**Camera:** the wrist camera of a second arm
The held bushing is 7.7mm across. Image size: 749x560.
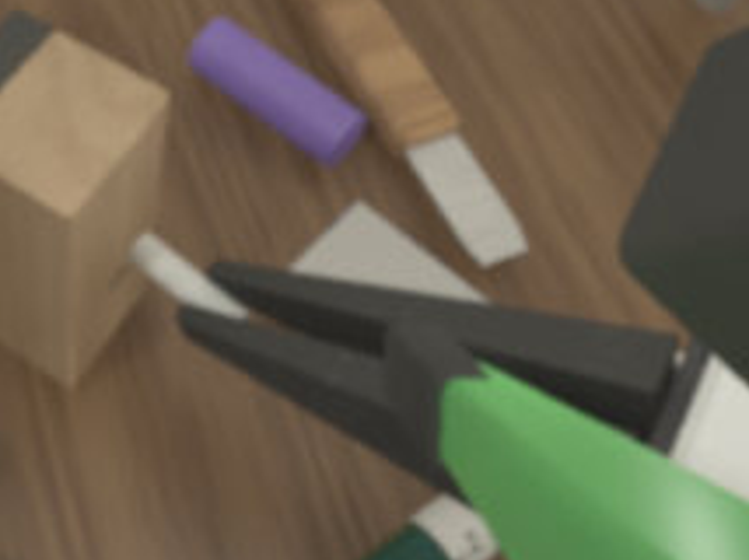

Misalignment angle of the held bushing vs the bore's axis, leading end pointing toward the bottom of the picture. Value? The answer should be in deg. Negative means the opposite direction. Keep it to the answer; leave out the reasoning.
-8
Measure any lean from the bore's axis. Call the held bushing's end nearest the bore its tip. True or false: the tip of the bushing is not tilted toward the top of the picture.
False
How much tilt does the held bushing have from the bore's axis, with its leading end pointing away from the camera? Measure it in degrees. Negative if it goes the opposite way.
4
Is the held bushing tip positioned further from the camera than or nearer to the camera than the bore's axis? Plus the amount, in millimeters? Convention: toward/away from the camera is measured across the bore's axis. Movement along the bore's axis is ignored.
Hard to tell from this view: probably between 19 mm nearer and 3 mm nearer. I'd look again from closer, or from another side.
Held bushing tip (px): [139, 245]
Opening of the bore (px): [117, 279]
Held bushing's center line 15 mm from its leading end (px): [187, 284]
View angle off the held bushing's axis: 73°
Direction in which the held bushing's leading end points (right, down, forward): [-0.73, -0.58, 0.36]
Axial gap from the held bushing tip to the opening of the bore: 2 mm
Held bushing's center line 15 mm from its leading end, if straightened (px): [193, 278]
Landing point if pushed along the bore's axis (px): [132, 241]
